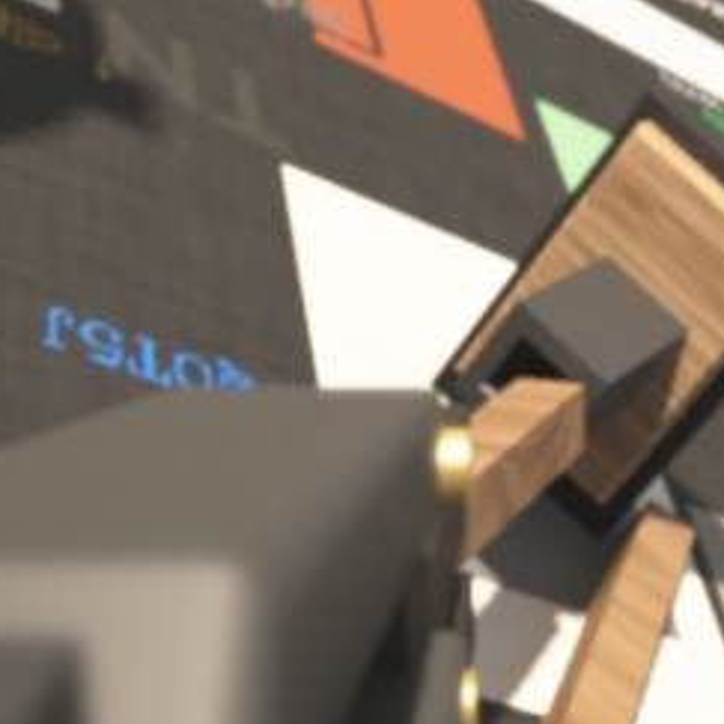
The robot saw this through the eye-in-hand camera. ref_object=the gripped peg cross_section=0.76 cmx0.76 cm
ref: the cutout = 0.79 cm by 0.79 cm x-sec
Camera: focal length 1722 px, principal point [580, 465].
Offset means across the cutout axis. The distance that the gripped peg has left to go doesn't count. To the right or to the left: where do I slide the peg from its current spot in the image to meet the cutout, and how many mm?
To the left, 3.6 mm
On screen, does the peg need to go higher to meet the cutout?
Yes
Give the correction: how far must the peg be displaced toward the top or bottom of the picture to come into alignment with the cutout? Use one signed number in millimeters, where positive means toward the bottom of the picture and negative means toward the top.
-2.5 mm
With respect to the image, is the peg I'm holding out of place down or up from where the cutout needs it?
down
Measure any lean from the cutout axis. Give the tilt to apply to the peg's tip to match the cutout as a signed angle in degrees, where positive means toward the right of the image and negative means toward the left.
+6°
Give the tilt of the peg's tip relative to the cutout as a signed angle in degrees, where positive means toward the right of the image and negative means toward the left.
-6°
